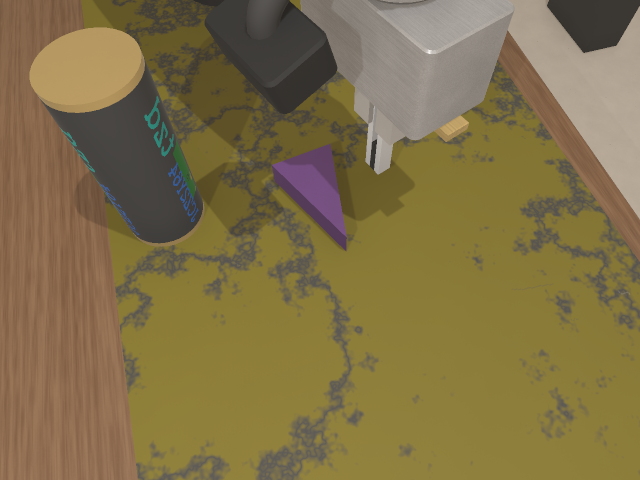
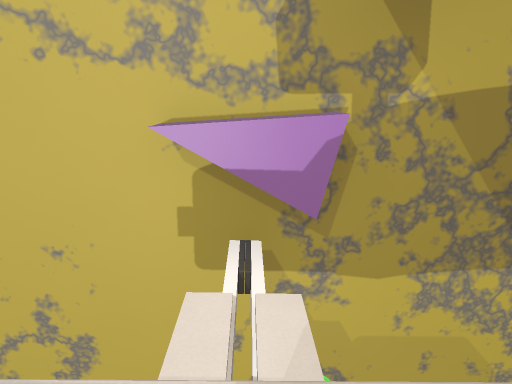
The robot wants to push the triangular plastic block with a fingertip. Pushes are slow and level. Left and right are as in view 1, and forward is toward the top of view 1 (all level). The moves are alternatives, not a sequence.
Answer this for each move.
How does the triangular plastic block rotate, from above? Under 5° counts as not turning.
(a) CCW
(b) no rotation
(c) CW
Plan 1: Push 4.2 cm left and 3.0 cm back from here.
c
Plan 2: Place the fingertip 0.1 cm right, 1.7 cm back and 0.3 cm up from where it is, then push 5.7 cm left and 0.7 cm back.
c
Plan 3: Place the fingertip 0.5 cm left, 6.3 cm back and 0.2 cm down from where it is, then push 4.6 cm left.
c
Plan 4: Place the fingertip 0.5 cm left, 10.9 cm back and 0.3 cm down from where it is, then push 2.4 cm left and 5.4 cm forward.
b
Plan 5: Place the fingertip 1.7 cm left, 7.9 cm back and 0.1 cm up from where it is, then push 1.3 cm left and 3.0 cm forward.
b
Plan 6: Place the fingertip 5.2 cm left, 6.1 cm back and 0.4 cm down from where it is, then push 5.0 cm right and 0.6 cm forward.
a
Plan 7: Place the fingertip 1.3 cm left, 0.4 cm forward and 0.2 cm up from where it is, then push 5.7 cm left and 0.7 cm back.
a
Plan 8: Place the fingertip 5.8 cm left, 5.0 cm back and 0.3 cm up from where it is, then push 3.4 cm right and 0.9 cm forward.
a
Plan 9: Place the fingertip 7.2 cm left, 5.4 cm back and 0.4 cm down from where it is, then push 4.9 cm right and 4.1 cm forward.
a
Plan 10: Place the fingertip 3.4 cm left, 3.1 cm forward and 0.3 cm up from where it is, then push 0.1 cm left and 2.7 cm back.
c
